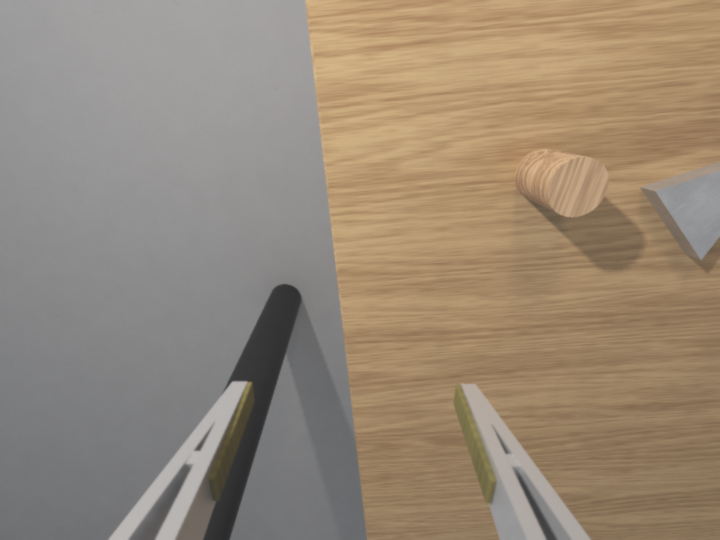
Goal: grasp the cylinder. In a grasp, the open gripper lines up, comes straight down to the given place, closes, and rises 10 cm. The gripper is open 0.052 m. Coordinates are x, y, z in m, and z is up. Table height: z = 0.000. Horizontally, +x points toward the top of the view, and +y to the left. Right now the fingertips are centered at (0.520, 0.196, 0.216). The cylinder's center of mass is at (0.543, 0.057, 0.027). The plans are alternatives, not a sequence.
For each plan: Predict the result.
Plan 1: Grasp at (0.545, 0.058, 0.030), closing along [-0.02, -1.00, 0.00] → It's held firmly, and lifts cleanly.
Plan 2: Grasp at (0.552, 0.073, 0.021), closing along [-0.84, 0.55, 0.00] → It slips out as the fingers close.
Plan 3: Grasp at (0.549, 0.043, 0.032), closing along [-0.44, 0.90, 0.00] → A finger hits the cylinder on the way in.
